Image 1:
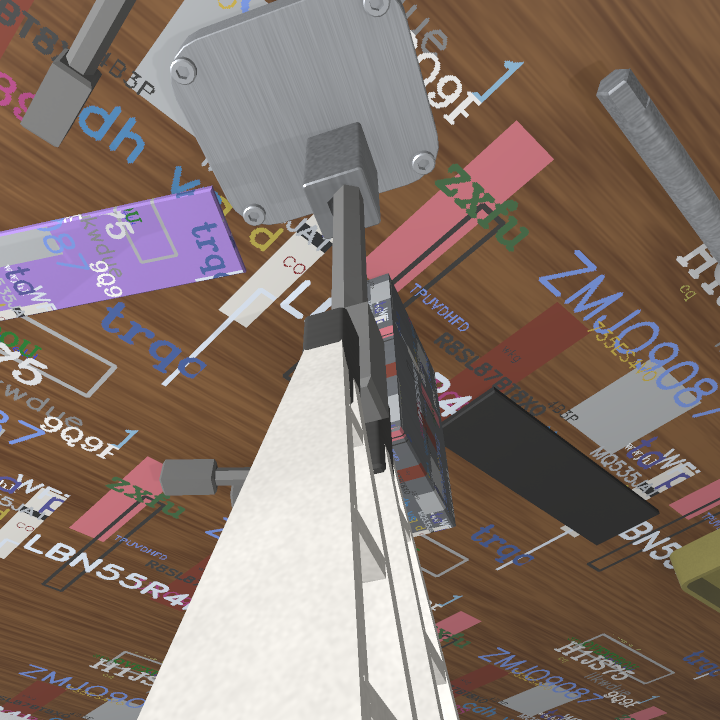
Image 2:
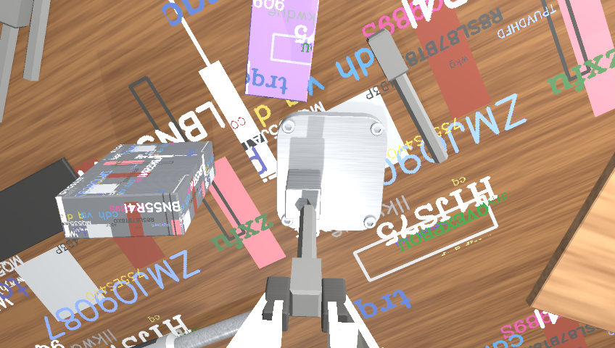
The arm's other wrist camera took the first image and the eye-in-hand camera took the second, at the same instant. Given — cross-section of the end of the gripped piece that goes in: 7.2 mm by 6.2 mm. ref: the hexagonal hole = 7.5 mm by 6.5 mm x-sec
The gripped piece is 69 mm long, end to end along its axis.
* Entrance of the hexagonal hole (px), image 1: (342, 205)
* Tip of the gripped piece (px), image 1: (348, 197)
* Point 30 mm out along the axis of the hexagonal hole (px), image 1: (342, 278)
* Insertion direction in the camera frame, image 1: [-0.02, -0.67, 0.74]
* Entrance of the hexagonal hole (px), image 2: (302, 204)
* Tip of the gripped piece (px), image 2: (308, 211)
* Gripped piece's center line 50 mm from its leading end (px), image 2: (306, 272)
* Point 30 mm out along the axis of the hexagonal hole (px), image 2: (301, 236)
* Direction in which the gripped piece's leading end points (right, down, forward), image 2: [0.01, -0.36, 0.93]
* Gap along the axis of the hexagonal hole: 2 mm
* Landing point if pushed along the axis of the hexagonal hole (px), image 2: (308, 209)
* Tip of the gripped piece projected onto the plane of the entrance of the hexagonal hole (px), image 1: (348, 194)
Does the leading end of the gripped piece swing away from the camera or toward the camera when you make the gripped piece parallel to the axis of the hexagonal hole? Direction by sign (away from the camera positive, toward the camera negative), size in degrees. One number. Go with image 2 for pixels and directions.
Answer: 0.1
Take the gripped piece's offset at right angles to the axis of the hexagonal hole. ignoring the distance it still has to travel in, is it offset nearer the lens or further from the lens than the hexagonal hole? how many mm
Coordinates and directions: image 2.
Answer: further from the lens, 2 mm
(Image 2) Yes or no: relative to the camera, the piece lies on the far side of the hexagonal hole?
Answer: Yes
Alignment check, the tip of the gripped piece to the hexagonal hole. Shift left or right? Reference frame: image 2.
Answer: Left
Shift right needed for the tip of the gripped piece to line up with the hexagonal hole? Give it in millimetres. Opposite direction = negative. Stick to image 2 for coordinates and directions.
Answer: -2
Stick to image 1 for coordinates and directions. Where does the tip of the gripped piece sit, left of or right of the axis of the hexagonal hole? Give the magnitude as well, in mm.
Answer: Right, 2 mm
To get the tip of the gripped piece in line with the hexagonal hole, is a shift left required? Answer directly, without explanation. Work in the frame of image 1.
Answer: Yes
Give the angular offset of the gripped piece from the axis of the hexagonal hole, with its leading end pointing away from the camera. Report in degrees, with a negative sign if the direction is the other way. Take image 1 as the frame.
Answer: 0.1
